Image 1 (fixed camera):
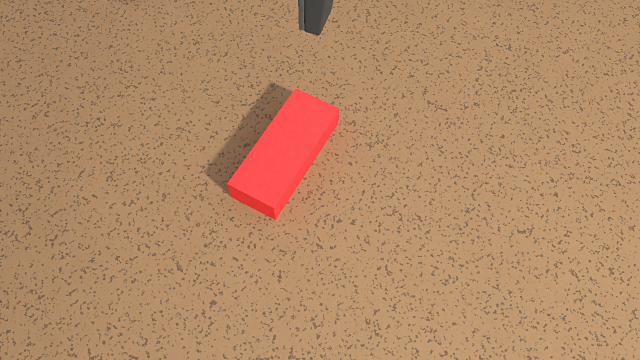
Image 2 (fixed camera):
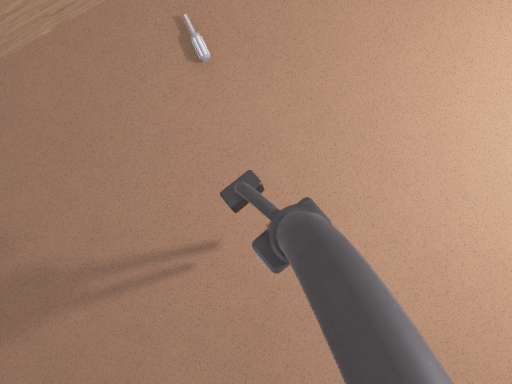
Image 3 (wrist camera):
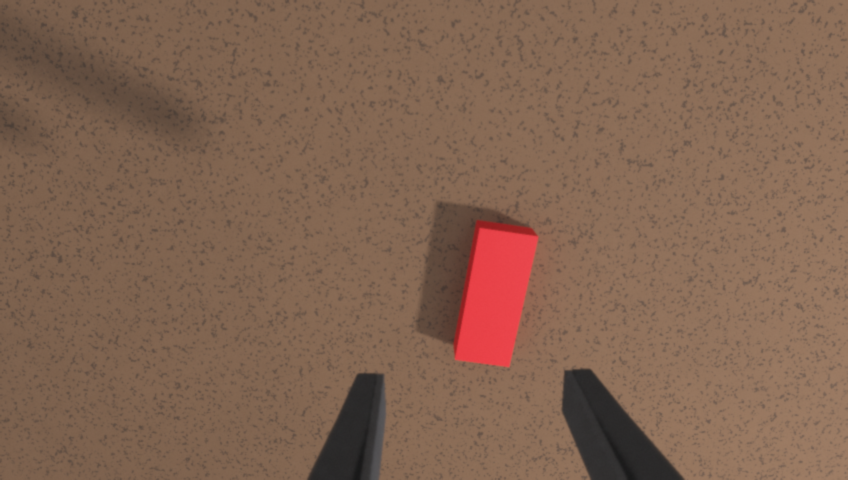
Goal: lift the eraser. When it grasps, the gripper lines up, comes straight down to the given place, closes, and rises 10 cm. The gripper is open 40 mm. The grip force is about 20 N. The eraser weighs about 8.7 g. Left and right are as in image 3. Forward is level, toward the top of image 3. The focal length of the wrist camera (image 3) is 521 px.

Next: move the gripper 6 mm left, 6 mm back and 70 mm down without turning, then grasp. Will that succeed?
No.

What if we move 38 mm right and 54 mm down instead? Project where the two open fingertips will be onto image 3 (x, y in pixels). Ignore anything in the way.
(514, 298) and (637, 295)

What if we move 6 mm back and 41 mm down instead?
(395, 334) and (526, 331)
